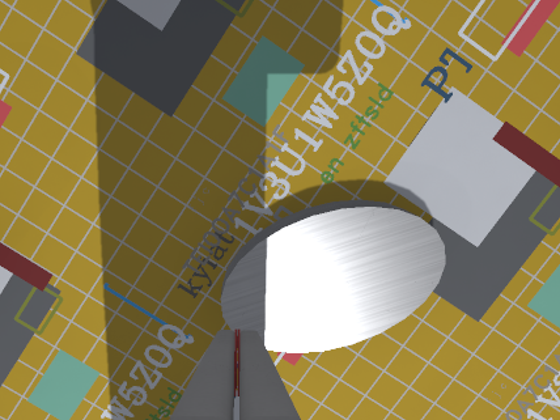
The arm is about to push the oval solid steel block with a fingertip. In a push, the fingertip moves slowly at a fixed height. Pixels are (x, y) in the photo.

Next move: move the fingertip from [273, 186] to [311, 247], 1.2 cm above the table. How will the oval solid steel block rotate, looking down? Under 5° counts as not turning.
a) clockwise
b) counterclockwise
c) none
c
